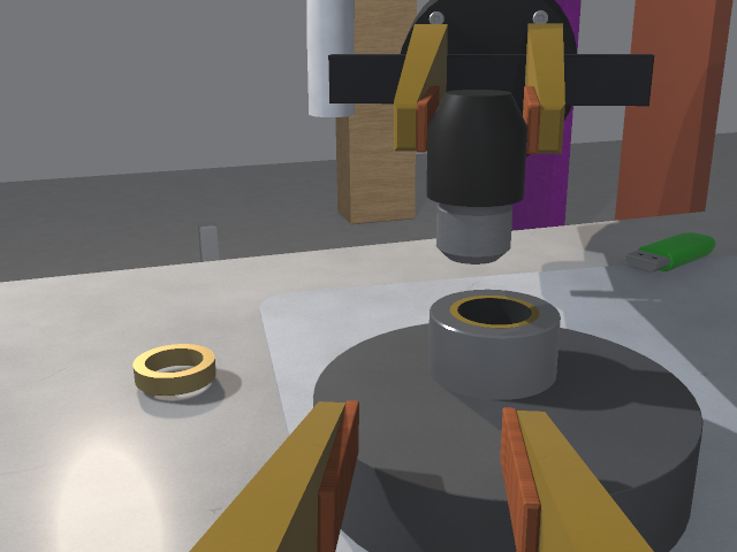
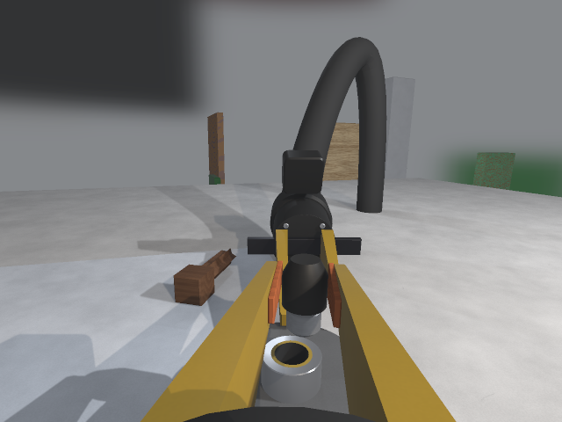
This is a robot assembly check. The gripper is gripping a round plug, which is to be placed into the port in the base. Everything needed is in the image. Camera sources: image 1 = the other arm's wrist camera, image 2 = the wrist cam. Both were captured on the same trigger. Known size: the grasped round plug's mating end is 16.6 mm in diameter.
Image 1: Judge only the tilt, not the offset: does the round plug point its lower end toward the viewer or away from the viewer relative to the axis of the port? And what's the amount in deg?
Toward, 1 deg

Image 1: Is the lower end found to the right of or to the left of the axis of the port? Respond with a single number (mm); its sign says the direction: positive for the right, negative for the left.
-5.3

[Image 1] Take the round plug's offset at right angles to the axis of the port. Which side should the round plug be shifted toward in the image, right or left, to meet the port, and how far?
Right, 5.3 mm

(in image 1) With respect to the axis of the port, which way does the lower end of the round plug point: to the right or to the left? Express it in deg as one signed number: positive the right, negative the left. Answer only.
0
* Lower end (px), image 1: (472, 256)
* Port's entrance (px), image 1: (494, 311)
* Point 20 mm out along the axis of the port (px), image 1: (498, 227)
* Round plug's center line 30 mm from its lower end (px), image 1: (477, 122)
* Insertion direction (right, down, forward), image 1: [0.01, 0.95, 0.33]
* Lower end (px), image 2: (303, 330)
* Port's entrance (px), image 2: (291, 353)
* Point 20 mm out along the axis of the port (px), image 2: (292, 316)
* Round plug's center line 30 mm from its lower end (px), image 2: (305, 271)
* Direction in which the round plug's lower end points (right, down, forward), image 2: [-0.01, 0.98, 0.22]
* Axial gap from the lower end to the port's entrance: 13.0 mm
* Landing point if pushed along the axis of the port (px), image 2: (302, 353)
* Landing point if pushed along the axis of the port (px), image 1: (470, 310)
